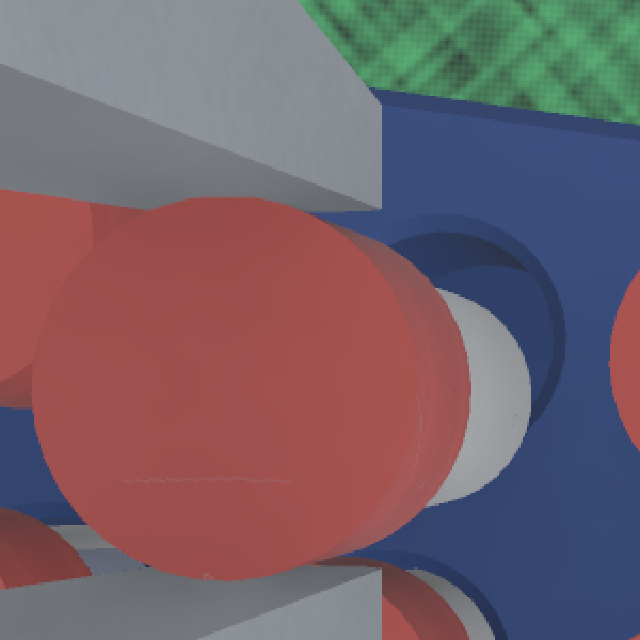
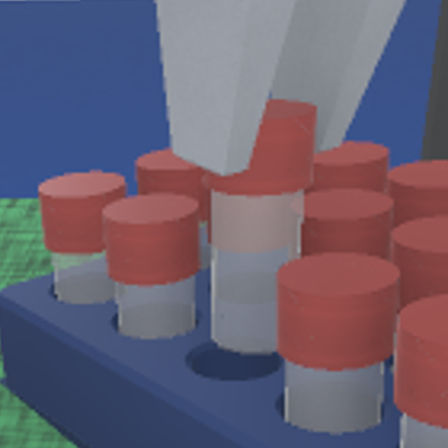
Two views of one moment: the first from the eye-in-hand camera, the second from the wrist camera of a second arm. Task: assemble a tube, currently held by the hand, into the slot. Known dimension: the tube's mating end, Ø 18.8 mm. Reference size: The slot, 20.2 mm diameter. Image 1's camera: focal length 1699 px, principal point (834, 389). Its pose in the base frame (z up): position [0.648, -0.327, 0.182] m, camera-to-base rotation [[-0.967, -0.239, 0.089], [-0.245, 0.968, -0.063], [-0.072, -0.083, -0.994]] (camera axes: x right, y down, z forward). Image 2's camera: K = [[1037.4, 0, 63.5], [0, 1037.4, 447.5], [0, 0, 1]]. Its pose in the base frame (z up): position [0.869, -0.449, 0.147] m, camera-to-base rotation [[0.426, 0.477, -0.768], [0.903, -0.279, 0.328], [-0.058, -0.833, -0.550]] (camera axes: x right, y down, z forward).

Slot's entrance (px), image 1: (438, 340)
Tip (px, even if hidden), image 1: (426, 397)
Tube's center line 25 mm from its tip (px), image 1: (346, 393)
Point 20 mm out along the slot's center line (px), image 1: (380, 314)
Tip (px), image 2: (253, 339)
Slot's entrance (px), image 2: (236, 358)
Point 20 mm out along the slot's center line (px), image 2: (234, 273)
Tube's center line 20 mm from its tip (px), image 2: (255, 253)
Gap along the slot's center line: 3 mm
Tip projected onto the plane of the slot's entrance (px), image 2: (253, 350)
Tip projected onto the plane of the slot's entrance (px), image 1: (433, 399)

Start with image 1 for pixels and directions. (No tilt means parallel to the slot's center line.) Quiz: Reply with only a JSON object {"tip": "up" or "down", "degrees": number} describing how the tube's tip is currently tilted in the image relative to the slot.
{"tip": "up", "degrees": 3}

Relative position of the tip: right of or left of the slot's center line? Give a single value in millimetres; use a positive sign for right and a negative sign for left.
0

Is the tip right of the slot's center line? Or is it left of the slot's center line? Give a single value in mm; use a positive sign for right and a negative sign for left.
0

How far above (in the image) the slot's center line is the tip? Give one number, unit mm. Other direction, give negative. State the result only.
-5

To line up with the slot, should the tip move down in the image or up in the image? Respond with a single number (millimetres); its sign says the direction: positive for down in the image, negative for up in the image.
-5
